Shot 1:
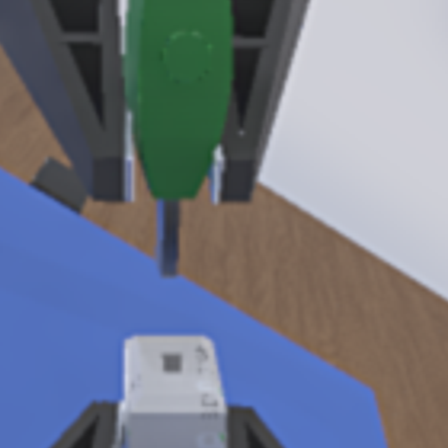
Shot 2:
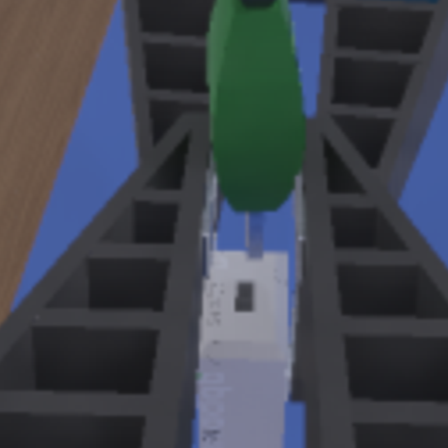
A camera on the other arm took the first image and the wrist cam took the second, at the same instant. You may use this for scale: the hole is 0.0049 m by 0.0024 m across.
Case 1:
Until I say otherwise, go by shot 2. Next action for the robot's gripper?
Tilt the held fitting's rear end 3 deg to the far side, pivoting on its tip. Twist it 5 deg clockwise, as seen from its rear end. Move the held fitting 1.0 mm left and 1.8 mm to the far side. Then guide it straight in.

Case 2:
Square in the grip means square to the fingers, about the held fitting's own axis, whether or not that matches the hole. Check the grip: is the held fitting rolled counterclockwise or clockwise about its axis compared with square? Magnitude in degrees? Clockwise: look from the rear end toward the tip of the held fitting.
Hard to tell from this view: probably between 17 deg clockwise and 14 deg counterclockwise. I'd look again from closer, or from another side.
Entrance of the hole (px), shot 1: [173, 362]
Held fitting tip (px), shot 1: [166, 270]
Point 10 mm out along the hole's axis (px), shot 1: [175, 285]
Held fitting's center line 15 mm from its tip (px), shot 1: [171, 140]
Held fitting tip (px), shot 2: [254, 246]
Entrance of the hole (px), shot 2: [244, 296]
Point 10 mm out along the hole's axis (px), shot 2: [245, 240]
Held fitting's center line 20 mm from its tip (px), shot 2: [254, 123]
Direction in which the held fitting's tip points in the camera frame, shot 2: [0.00, 0.74, 0.68]
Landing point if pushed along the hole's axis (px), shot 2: [252, 307]
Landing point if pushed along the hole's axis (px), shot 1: [163, 355]

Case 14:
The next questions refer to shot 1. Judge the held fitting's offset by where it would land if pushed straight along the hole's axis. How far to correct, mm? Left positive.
-1.2 mm

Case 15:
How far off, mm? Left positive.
1.2 mm
